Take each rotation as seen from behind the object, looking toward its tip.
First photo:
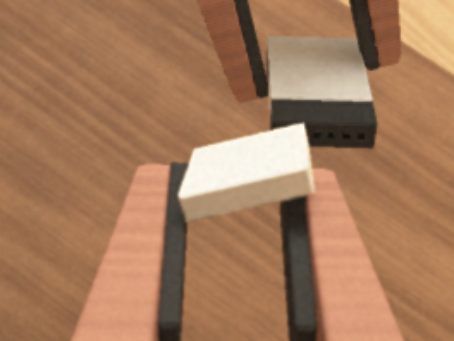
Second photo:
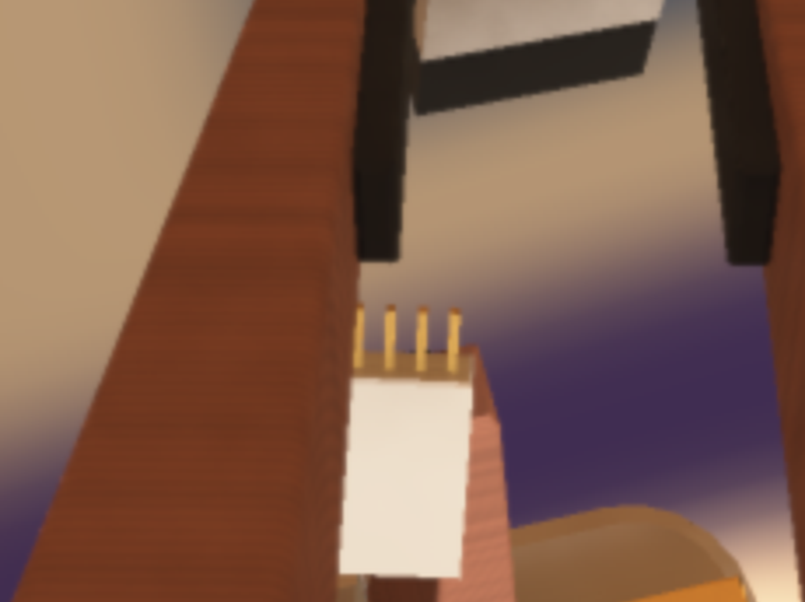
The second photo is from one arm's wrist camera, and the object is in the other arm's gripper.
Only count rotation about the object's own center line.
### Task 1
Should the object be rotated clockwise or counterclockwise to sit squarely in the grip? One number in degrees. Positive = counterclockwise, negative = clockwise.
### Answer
-16
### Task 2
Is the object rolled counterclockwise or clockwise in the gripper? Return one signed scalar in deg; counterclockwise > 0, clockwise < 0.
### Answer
16
